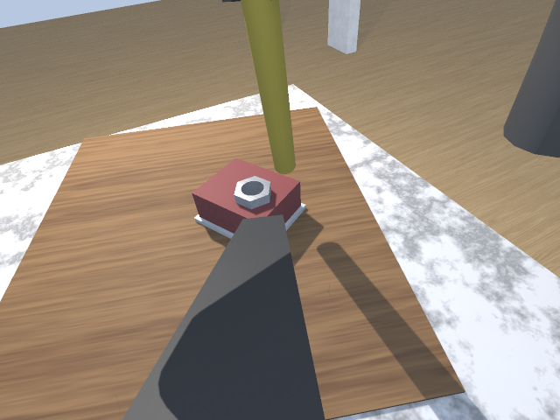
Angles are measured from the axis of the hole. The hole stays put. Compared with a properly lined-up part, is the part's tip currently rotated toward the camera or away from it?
The tip is rotated 19° away from the camera.
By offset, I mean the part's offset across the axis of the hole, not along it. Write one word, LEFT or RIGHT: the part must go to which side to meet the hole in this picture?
LEFT
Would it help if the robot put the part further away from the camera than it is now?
No
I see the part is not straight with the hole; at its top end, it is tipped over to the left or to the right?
It is tipped to the left.
